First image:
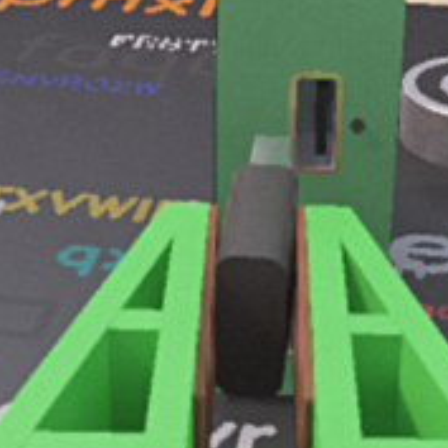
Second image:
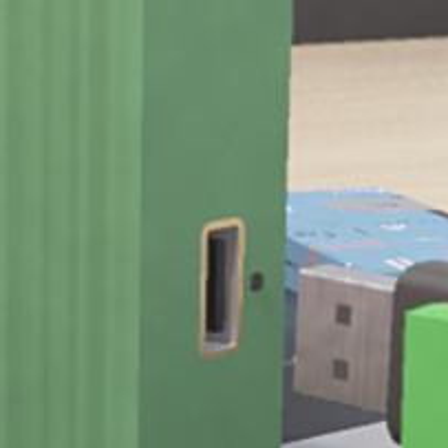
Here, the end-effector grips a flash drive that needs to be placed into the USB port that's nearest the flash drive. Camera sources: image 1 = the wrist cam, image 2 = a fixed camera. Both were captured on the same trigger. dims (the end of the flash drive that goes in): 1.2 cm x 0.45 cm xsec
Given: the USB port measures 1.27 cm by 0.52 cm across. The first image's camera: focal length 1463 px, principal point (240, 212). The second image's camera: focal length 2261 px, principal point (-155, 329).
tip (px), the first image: (272, 180)
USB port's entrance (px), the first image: (315, 124)
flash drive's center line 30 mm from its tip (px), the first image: (251, 315)
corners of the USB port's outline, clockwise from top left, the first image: (296, 77), (337, 78), (333, 169), (293, 168)
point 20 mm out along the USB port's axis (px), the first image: (316, 193)
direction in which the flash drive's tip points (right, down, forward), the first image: [0.09, -0.48, 0.87]
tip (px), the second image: (310, 327)
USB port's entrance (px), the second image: (221, 289)
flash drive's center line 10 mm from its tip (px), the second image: (395, 347)
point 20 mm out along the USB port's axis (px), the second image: (387, 317)
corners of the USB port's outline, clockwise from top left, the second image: (206, 230), (239, 224), (236, 346), (203, 354)
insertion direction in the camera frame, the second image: [-0.67, -0.15, 0.73]
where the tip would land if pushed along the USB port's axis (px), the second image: (188, 305)
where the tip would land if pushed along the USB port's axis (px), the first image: (274, 130)
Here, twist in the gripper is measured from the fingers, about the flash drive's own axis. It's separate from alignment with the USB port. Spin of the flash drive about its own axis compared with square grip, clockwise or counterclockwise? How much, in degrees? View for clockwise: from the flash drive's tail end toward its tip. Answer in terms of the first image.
counterclockwise, 0.1°
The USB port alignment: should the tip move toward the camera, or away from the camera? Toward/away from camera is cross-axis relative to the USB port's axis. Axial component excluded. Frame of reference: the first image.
toward
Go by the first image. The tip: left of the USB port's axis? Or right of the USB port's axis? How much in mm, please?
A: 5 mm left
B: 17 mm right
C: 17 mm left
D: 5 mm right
A
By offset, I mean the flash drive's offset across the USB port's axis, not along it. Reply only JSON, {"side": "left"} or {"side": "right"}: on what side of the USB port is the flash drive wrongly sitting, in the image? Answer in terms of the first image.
{"side": "left"}
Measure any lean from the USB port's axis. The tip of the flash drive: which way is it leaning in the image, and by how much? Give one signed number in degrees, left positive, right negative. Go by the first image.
-3.1°
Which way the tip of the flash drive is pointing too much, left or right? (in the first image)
It points too much to the right.
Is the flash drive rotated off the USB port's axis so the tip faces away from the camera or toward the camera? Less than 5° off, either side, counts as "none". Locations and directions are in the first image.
none
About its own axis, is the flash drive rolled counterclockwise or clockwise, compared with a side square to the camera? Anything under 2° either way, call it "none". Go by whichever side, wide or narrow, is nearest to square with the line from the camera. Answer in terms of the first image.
counterclockwise
